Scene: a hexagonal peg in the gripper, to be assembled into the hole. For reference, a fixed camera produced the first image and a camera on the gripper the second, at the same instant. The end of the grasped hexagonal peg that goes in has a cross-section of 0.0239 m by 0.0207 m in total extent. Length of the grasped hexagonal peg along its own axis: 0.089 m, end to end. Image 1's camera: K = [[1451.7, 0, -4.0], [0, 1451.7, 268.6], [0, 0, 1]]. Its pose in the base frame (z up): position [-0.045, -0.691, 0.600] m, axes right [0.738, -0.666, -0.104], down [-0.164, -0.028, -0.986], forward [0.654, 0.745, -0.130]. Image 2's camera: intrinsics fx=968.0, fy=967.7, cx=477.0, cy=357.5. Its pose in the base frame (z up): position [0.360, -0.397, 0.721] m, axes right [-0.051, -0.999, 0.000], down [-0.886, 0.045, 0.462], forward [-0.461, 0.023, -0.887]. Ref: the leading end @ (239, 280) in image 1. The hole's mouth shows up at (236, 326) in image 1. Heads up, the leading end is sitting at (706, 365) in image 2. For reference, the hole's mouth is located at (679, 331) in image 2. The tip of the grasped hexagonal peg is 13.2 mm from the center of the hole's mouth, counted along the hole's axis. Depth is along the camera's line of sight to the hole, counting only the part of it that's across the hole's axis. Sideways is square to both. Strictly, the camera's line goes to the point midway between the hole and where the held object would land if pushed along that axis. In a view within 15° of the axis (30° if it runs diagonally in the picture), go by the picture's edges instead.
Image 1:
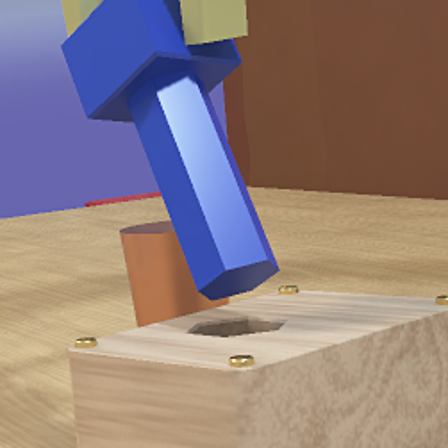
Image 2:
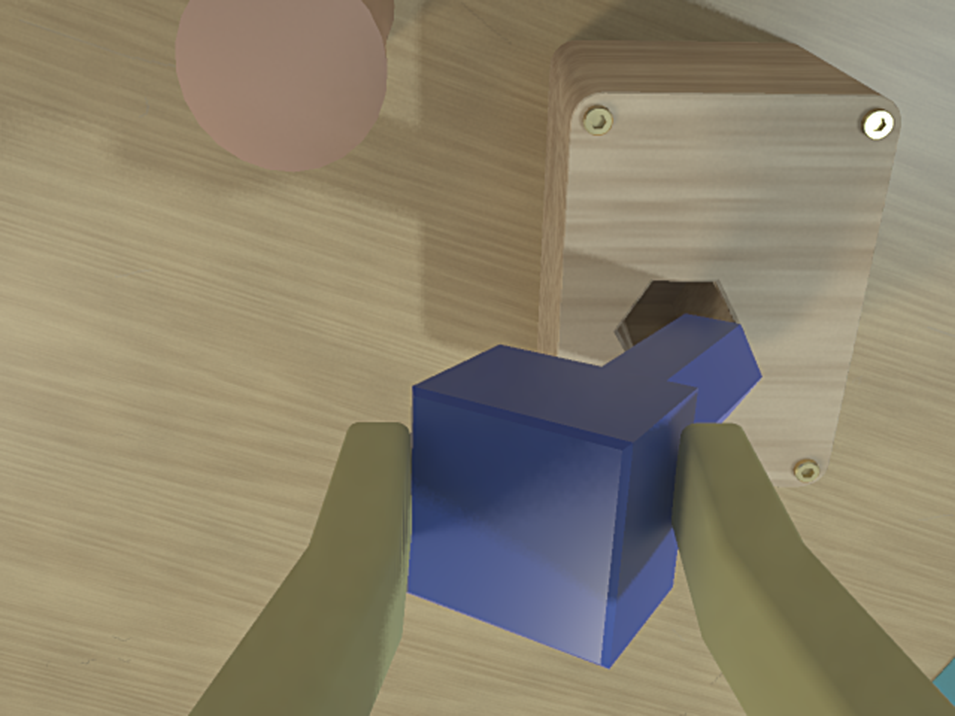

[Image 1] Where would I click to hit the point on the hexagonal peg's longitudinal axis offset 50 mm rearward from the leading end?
(178, 126)
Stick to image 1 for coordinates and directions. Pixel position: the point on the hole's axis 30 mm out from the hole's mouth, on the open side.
(227, 218)
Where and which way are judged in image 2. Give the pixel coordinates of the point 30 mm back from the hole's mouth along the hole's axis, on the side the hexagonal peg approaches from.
(707, 398)
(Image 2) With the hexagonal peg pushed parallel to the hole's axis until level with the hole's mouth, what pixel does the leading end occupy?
(694, 338)
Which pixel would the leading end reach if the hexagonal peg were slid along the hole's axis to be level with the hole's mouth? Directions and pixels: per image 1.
(243, 328)
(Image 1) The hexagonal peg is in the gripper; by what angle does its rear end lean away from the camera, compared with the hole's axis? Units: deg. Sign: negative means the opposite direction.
29
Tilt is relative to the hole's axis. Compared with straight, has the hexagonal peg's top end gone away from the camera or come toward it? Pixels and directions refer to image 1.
Away
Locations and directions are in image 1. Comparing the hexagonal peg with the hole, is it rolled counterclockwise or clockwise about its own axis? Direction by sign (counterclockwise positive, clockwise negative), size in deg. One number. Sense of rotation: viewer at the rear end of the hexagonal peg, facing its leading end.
0
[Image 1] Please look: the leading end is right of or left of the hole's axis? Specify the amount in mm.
right, 1.6 mm
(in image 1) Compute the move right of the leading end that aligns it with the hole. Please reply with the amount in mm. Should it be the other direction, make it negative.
-1.6
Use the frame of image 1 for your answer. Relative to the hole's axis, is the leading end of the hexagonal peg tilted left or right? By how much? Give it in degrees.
right, 15 deg
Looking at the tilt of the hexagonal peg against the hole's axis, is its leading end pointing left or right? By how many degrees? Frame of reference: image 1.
right, 15 deg
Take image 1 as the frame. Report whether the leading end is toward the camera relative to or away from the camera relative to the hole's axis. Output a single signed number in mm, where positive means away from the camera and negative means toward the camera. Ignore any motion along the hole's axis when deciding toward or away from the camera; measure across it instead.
-3.6
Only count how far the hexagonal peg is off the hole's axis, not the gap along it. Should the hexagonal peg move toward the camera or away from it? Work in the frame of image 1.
away
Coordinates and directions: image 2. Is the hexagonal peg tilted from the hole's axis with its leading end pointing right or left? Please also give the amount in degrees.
right, 23 deg
